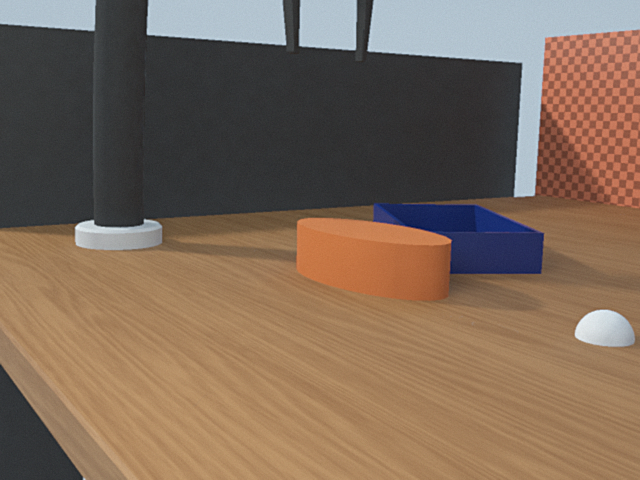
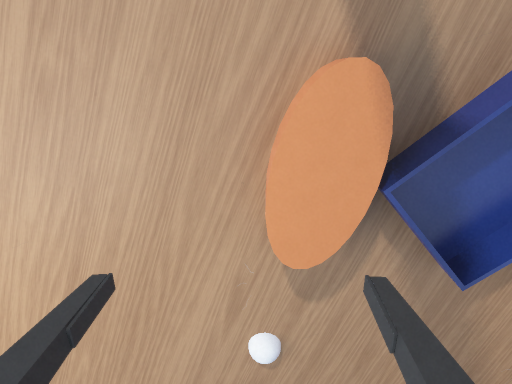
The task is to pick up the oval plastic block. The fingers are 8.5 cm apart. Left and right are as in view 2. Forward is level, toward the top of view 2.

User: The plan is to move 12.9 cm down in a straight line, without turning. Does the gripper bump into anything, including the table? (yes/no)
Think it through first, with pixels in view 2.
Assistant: Path of the gripper's tip: (237, 282) to (252, 170)
Height above the table: 18.5 cm to 5.6 cm
Nothing is in the way.
Answer: no
